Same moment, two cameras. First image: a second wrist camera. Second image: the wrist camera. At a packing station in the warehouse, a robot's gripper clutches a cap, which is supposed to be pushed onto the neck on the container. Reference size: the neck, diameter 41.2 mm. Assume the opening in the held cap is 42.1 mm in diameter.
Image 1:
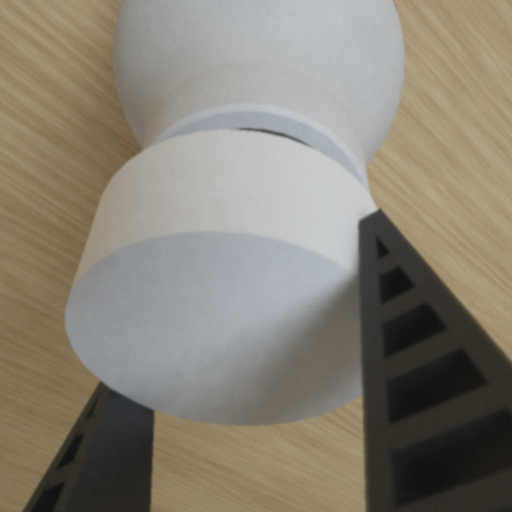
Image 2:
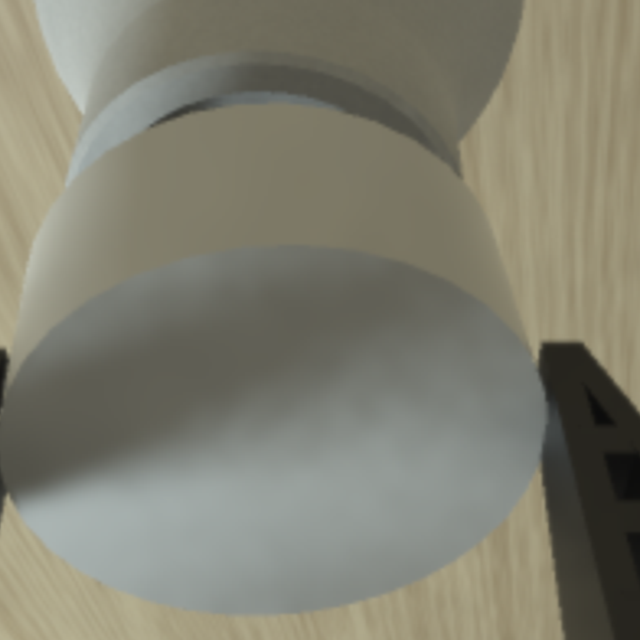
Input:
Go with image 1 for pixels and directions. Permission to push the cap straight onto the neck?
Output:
No. Tilt the cap's rear end 5° towards the camera, pivoting on its leading end. Shift the cap 1.3 mm right and 0.7 mm away from the camera. Then guide it straight on.
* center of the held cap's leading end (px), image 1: [242, 248]
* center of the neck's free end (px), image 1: [252, 215]
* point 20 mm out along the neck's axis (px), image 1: [247, 296]
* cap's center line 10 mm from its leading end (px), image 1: [237, 295]
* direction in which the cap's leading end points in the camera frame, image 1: [0.02, -0.77, 0.64]
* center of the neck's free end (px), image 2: [268, 234]
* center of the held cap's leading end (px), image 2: [270, 309]
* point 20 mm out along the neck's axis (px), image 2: [260, 376]
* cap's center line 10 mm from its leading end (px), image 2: [275, 381]
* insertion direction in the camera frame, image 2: [-0.03, -0.72, 0.69]
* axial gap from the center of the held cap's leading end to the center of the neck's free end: 9.8 mm
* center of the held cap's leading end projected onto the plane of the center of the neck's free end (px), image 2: [273, 244]
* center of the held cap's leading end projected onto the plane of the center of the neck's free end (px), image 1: [245, 211]
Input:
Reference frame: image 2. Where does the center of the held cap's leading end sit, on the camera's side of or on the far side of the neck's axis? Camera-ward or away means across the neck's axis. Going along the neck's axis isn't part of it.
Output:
far side
